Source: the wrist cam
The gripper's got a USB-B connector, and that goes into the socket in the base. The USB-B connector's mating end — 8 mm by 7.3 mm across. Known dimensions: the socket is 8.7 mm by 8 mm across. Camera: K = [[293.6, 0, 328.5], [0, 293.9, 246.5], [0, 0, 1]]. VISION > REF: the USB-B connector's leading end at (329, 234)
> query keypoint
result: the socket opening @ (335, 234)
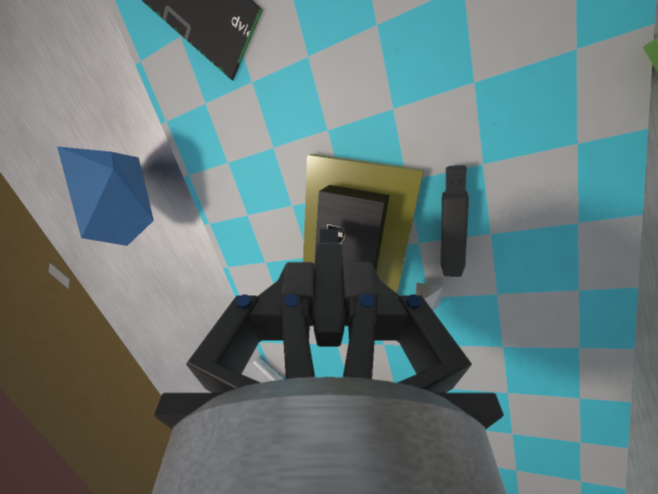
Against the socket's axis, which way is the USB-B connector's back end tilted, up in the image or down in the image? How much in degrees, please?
down, 20°
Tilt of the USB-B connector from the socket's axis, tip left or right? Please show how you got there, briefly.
Tip at (329, 234)
50 mm back along its center line: (329, 337)
If it were straight, that would be at (272, 293)
The difference has a component of 48.0 px right
At about 2.95 px/mm, that's 48.0 / 2.95 = 16.3 mm
Its back end leans asin(16.3 / 50) = 19° that way, so its tip points left
Answer: left
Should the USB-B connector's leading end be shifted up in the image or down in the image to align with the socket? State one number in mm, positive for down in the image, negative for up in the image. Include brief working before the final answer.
Tip at (329, 234), socket at (335, 234)
Gap along the axis ≈ 10.2 mm
Pushed straight in, it lands at (336, 227)
Its miss has a component of 7.2 px up in the image
Scale that way ≈ 1.93 px/mm
Offset = 7.2 / 1.93 = 3.7 mm
Answer: 3.7
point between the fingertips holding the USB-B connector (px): (329, 278)
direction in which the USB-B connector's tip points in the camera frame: [0.00, -0.70, 0.71]
